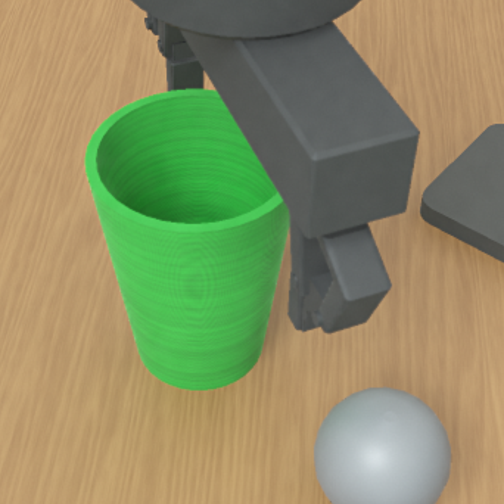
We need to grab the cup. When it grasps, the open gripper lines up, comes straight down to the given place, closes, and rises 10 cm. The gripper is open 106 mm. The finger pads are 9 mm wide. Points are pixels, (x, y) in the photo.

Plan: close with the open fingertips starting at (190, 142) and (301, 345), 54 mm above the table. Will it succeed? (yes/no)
yes
